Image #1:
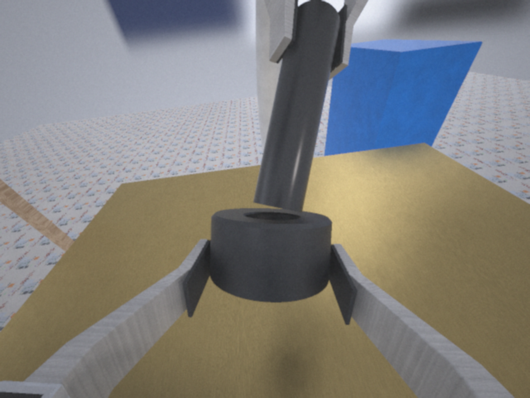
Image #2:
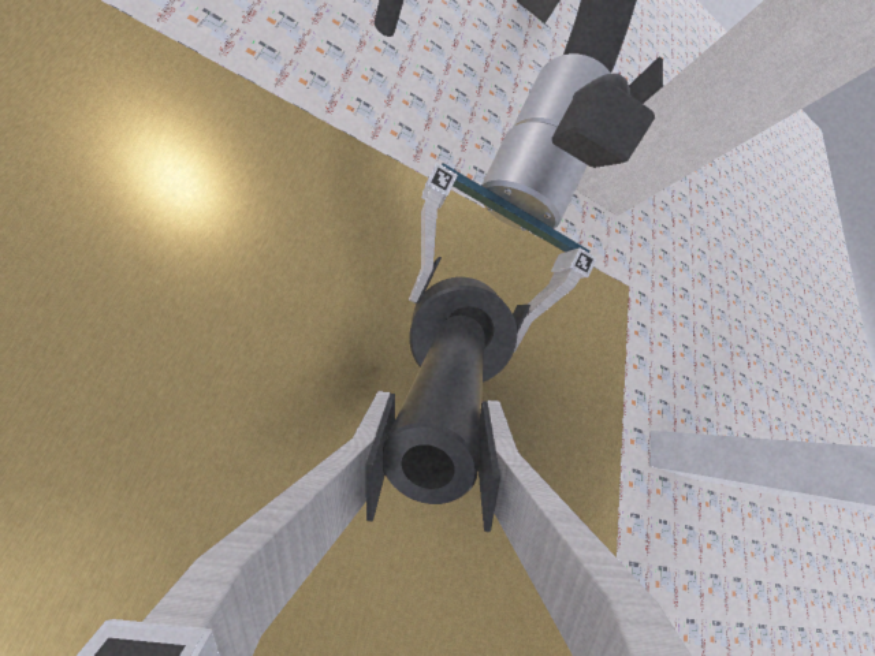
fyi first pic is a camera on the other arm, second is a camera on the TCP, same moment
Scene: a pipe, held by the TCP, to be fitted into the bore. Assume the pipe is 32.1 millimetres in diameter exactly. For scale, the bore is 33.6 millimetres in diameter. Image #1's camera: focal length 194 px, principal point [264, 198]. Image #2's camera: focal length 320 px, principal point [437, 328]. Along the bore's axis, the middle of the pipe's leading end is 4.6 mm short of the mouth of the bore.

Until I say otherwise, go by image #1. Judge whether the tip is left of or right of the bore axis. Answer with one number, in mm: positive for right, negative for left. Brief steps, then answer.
Tip at [277, 207], bore at [271, 215]
Gap along the axis ≈ 4.6 mm
Pushed straight in, it lands at [277, 214]
Its miss has a component of 5.2 px right
Scale that way ≈ 1.59 px/mm
Offset = 5.2 / 1.59 = 3.3 mm
Answer: 3.3
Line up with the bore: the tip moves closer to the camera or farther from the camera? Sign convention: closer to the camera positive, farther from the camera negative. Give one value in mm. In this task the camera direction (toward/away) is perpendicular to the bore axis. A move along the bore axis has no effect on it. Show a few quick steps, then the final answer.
Image #1: tip at [277, 207], bore at [271, 215]
Image #2: tip at [460, 337], bore at [468, 331]
Let g be the gap along the axis, d the offset away from image #1's camera, and s the offset to the right in image #1
s ≈ 3.3 mm
In image #1 it looks 5.2 mm out along the axis: 0.99 g + 0.14 d = 5.2
In image #2 it looks -6.3 mm across the axis (right is positive): -0.75 d - 0.66 s = -6.3
Solving: g = 4.5 mm, d = 5.5 mm
Answer: 5.5
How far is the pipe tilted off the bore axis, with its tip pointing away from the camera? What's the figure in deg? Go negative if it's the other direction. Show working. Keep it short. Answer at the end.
Tip at [277, 207]
50 mm back along its center line: [292, 131]
If it were straight, that would be at [280, 128]
The difference has a component of 1.9 px farther from the camera
At about 0.48 px/mm, that's 1.9 / 0.48 = 4.0 mm
Its back end leans asin(4.0 / 50) = 5° that way, so its tip points closer to the camera
Answer: -5
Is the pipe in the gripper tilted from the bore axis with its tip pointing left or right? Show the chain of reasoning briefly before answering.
Tip at [277, 207]
50 mm back along its center line: [292, 131]
If it were straight, that would be at [280, 128]
The difference has a component of 12.5 px right
At about 1.57 px/mm, that's 12.5 / 1.57 = 8.0 mm
Its back end leans asin(8.0 / 50) = 9° that way, so its tip points left
Answer: Left
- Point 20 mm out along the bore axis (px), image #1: [273, 182]
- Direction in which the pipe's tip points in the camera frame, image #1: [-0.20, 0.98, -0.02]
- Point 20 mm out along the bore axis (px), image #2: [472, 341]
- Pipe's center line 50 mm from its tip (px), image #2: [452, 369]
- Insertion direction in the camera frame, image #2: [-0.02, -0.32, 0.95]
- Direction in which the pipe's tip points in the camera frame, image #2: [0.16, -0.31, 0.94]
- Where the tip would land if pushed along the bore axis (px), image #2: [460, 335]
